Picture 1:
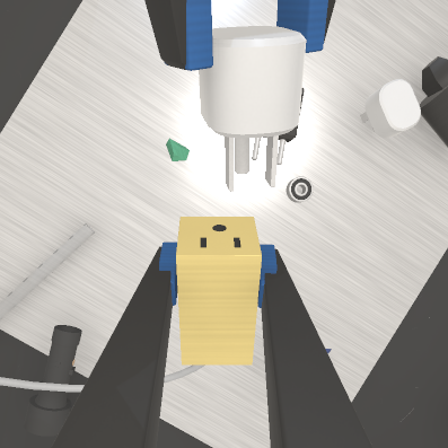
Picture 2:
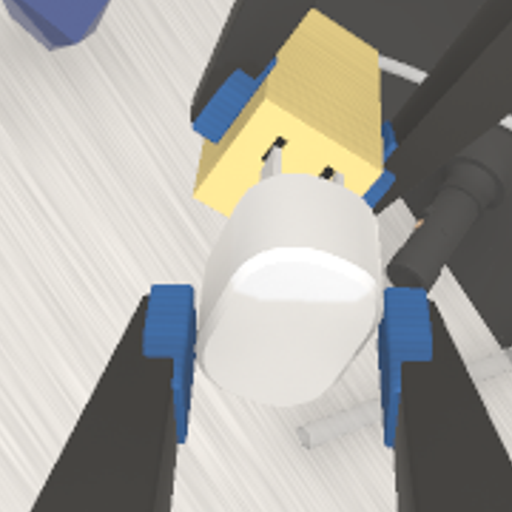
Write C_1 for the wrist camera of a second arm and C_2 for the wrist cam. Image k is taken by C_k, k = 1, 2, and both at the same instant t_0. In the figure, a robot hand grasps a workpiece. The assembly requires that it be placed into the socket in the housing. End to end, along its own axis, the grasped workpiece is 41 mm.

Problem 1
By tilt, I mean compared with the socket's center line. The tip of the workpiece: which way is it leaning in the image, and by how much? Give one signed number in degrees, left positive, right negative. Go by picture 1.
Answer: -2°

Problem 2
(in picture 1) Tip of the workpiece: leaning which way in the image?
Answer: Right

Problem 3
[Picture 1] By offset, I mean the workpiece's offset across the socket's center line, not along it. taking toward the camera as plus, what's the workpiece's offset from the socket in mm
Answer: +14.4 mm

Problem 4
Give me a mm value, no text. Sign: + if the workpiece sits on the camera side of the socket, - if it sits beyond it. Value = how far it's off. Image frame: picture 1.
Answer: 14.4

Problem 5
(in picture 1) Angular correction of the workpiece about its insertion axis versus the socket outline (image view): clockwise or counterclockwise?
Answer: clockwise
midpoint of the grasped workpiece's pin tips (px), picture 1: [246, 179]
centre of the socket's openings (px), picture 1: [219, 235]
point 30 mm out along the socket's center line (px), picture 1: [221, 160]
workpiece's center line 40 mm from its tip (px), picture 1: [248, 34]
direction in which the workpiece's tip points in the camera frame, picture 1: [0.03, 0.82, 0.57]
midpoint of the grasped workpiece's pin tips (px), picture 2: [289, 192]
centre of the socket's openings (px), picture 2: [285, 181]
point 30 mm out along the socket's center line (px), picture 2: [278, 264]
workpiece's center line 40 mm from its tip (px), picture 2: [287, 335]
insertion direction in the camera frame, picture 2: [0.07, -0.68, 0.73]
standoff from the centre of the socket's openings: 0.0292 m
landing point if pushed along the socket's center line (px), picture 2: [295, 114]
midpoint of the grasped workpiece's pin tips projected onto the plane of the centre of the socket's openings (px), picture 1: [241, 256]
